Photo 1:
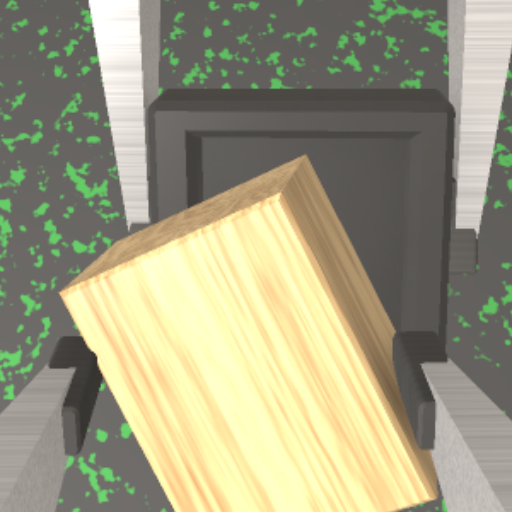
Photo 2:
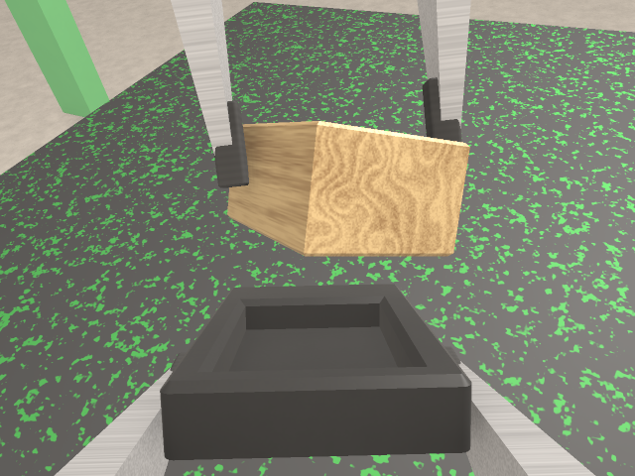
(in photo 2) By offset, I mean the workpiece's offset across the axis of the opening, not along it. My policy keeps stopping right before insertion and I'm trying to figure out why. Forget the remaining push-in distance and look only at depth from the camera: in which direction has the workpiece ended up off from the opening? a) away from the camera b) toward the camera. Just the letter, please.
a
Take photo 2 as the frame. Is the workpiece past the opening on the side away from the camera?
Yes
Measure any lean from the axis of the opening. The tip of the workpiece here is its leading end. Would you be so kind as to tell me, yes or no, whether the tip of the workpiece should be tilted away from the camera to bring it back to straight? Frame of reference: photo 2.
No
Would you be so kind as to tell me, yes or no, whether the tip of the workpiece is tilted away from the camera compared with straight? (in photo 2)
Yes
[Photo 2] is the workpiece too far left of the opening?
no
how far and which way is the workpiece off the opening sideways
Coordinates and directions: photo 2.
4.8 mm right
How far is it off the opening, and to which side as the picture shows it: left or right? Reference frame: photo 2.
4.8 mm to the right
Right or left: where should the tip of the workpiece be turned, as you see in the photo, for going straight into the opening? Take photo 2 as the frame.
right
